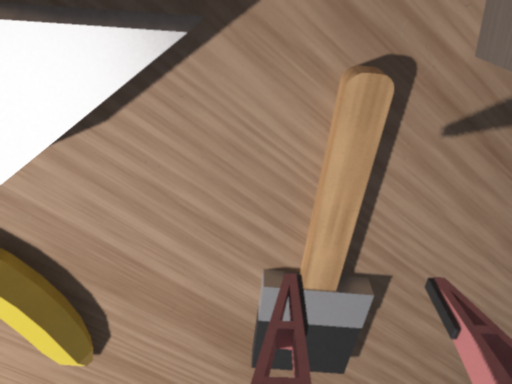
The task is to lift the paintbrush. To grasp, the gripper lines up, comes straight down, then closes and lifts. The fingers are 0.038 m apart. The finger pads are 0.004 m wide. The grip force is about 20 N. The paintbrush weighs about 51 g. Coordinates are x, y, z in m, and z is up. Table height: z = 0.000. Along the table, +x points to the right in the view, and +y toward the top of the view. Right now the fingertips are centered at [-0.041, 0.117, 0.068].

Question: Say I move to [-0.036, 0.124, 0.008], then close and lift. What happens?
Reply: It's held firmly, and lifts cleanly.
